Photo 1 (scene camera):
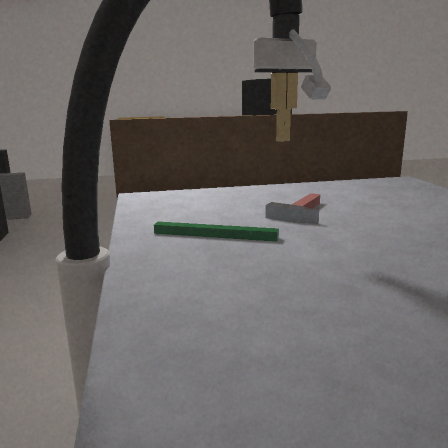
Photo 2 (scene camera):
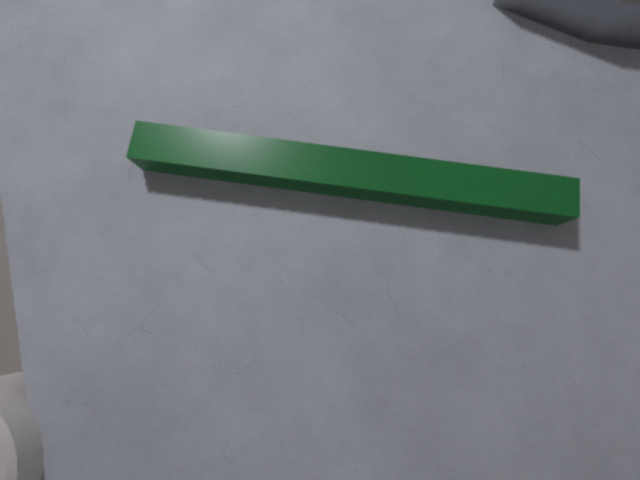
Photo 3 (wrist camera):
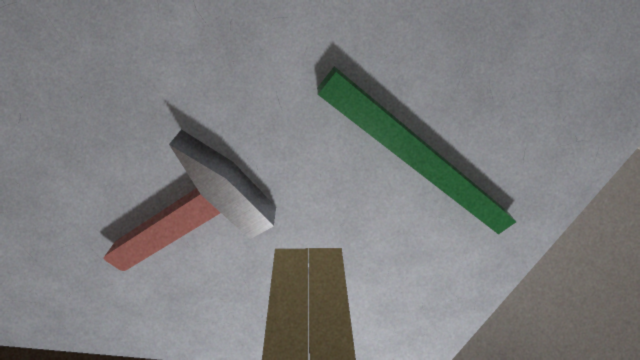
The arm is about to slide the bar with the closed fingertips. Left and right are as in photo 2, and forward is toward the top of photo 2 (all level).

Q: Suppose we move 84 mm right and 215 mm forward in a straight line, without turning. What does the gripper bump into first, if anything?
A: Nothing
